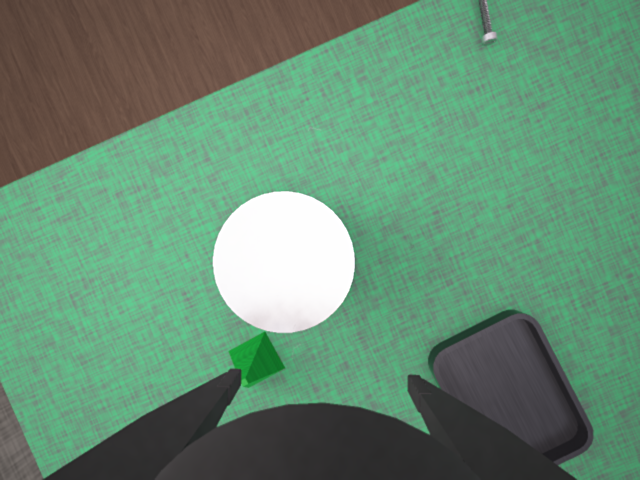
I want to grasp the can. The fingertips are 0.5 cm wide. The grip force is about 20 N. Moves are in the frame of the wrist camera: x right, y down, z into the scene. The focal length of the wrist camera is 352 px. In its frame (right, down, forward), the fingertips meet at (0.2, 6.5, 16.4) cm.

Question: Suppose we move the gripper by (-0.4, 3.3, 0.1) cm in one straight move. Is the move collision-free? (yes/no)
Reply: yes
